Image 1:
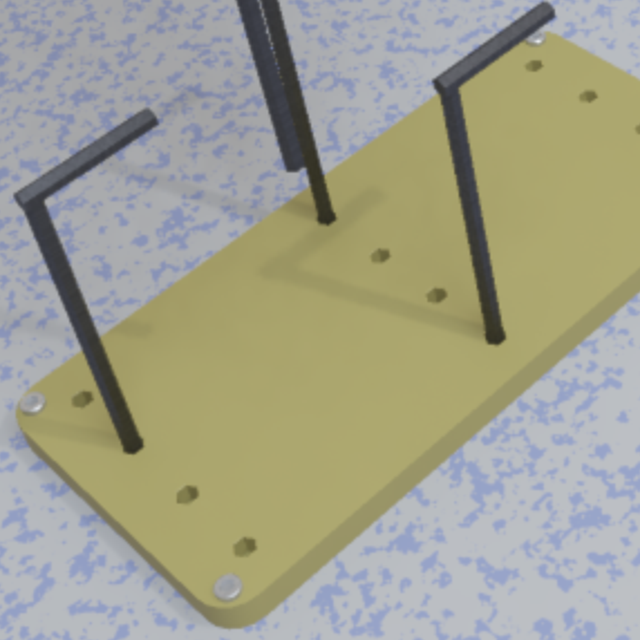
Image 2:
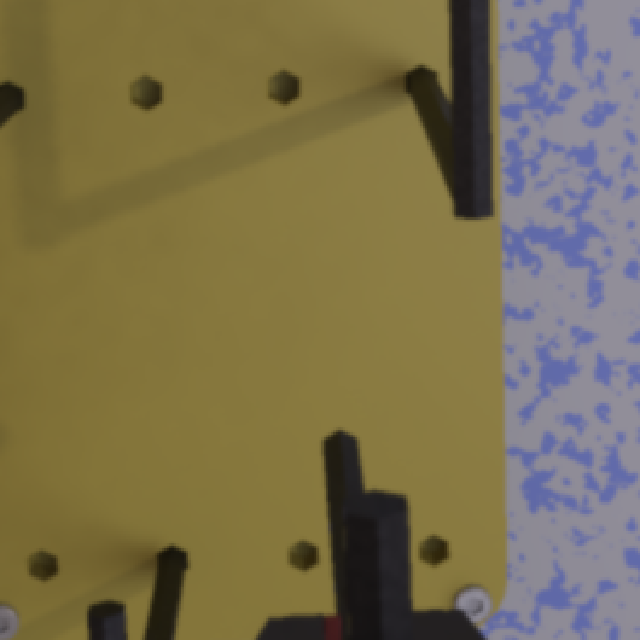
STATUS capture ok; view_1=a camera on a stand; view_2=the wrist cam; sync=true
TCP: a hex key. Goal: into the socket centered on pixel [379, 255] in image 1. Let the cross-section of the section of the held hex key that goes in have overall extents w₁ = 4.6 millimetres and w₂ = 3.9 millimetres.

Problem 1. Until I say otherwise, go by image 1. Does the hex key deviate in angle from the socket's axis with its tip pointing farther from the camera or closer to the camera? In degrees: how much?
Farther, 1°

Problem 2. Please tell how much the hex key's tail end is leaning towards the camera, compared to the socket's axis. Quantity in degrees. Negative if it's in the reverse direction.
1

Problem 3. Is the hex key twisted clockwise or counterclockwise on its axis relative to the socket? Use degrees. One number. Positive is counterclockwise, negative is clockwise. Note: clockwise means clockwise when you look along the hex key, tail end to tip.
0

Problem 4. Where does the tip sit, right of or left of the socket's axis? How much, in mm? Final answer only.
Left, 13.0 mm

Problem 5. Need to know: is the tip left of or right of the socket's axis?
Left

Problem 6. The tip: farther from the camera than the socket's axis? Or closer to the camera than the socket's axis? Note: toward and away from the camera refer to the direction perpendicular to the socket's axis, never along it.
Closer

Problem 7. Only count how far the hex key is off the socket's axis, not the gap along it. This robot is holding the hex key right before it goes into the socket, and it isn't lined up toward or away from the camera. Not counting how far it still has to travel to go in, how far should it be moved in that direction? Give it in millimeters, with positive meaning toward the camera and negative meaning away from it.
-37.6 mm
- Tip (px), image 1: (295, 166)
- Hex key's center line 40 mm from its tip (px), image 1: (251, 14)
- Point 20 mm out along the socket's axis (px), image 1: (365, 196)
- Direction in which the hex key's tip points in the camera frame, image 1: [0.10, 0.74, 0.66]
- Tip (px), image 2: (340, 447)
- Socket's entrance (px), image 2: (145, 93)
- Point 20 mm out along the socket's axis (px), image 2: (132, 115)
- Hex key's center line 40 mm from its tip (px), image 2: (358, 614)
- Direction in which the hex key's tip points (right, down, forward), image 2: [-0.03, -0.22, 0.98]
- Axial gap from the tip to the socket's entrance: 68.5 mm
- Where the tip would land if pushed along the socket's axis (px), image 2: (330, 286)
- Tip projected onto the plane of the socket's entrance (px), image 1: (355, 385)

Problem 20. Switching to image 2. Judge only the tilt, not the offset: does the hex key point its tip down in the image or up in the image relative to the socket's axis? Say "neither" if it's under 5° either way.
neither

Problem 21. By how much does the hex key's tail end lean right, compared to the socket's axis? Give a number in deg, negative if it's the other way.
1
